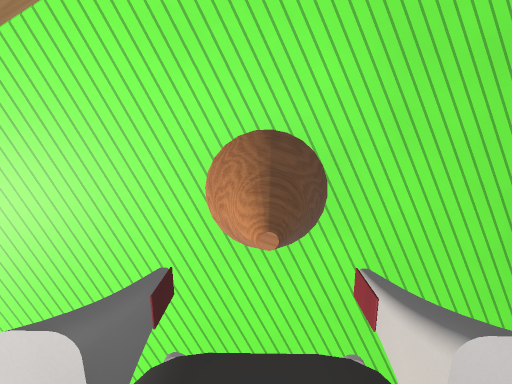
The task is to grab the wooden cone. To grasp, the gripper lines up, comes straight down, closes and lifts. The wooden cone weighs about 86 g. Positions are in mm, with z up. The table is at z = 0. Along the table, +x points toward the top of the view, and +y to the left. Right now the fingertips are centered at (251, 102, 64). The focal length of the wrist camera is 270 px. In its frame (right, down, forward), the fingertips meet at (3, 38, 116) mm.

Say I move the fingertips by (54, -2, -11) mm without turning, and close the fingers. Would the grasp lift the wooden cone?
No.

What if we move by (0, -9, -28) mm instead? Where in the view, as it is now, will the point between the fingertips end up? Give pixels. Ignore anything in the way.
(280, 253)

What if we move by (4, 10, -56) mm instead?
(247, 228)

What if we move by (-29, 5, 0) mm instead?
(252, 339)

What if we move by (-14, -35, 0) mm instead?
(342, 311)

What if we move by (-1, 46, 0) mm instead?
(156, 281)

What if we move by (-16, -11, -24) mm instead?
(282, 285)

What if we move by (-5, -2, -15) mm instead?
(267, 275)
